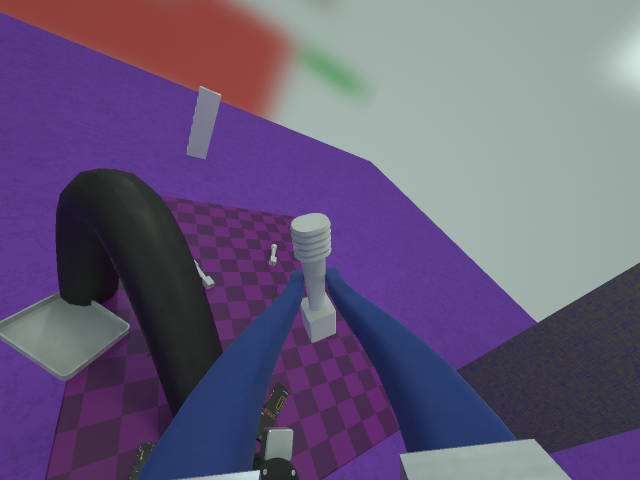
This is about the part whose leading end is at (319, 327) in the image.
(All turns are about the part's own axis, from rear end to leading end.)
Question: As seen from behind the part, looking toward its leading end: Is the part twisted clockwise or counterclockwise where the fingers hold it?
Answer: counterclockwise
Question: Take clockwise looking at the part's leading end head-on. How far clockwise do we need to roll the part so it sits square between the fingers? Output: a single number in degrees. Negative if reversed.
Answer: -18
